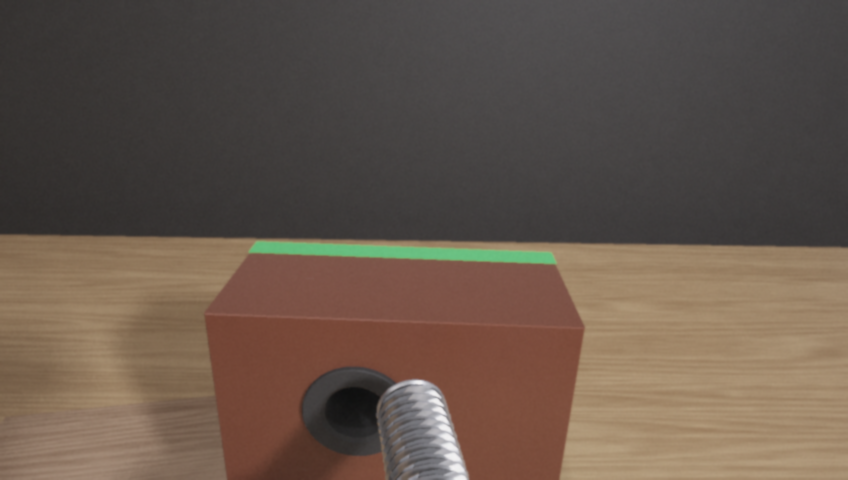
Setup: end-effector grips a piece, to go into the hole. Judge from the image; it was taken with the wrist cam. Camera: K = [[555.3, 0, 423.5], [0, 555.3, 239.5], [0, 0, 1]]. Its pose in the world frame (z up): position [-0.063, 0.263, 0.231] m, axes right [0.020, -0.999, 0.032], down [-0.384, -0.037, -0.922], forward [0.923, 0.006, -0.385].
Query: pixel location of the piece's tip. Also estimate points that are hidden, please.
(410, 405)
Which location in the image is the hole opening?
(355, 415)
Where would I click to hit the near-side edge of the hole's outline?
(358, 389)
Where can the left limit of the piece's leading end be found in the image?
(378, 405)
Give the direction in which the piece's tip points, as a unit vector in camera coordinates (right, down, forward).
[-0.18, -0.43, 0.89]
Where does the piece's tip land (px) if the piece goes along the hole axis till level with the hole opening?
(413, 365)
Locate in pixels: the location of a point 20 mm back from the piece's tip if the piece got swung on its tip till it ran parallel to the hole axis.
(407, 458)
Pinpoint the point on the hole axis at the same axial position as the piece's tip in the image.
(346, 458)
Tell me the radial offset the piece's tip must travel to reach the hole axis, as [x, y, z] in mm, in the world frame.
[0.0, 18.5, -20.5]
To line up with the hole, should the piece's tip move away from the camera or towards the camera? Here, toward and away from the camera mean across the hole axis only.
away
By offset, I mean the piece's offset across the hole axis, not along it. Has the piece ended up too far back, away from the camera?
No
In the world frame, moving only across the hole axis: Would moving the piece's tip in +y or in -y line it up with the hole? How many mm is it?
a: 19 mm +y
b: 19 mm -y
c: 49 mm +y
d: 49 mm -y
a
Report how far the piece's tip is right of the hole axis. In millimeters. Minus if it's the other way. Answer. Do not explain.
16
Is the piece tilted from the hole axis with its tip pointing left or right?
left
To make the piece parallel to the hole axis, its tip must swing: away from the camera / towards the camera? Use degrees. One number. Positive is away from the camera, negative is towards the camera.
2
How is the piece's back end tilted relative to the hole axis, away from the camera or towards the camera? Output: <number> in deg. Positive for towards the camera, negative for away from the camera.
-2
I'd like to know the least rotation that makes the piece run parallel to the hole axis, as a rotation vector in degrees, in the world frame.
[0, 3, -11]
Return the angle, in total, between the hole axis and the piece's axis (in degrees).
12°
